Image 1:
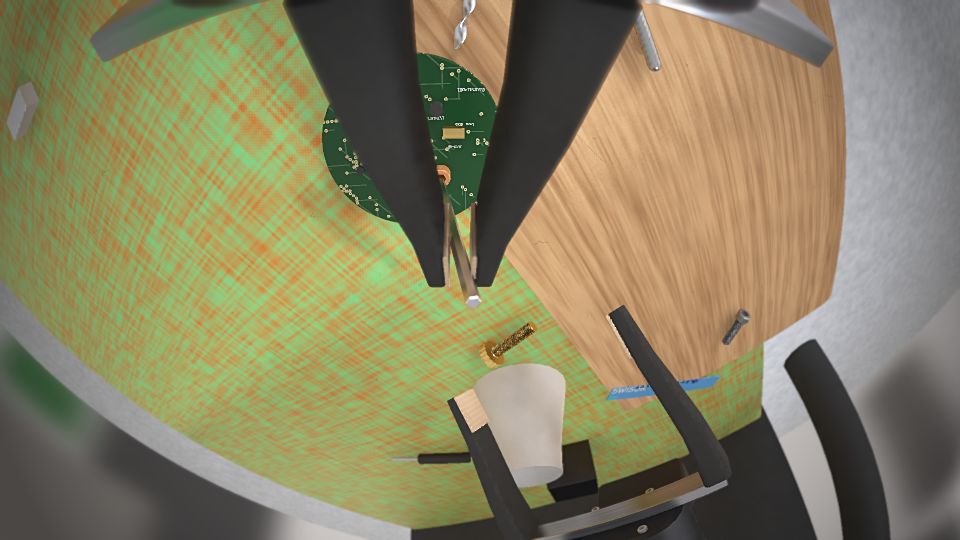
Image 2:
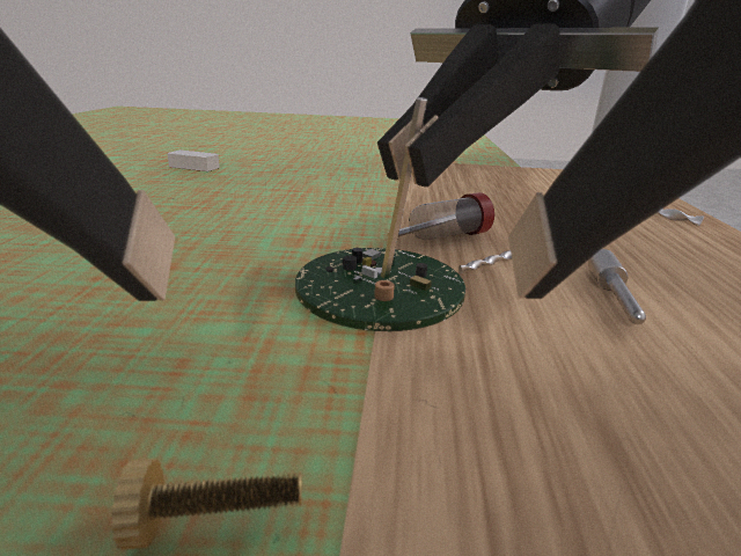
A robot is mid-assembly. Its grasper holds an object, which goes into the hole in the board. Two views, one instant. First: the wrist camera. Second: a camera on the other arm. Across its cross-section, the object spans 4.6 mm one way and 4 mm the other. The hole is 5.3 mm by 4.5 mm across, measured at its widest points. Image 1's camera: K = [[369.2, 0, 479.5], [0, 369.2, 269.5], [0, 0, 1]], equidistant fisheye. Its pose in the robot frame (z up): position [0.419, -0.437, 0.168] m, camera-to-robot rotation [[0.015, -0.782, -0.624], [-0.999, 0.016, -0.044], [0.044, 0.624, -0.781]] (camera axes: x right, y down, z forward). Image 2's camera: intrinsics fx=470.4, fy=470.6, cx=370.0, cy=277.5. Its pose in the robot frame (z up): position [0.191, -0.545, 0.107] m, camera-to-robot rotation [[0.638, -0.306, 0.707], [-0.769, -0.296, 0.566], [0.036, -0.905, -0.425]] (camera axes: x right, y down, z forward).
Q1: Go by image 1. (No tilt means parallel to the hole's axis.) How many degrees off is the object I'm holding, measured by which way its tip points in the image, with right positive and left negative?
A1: -9.2°

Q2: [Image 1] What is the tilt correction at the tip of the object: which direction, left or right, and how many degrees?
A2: Right, 9.2°

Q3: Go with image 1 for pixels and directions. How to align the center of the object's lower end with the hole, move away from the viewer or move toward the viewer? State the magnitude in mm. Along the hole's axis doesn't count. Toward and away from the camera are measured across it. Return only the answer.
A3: 0.0 mm
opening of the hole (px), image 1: (440, 179)
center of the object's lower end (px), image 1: (439, 182)
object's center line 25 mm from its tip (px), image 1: (447, 208)
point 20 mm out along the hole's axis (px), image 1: (438, 199)
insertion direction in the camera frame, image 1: [-0.04, -0.62, 0.78]
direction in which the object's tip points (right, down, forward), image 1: [-0.21, -0.61, 0.76]
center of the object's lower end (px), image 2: (384, 276)
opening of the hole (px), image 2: (384, 284)
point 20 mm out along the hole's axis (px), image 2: (386, 243)
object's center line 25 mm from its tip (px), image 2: (395, 227)
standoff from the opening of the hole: 3.8 mm
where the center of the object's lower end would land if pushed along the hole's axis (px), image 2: (384, 283)
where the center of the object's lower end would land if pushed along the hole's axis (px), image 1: (440, 178)
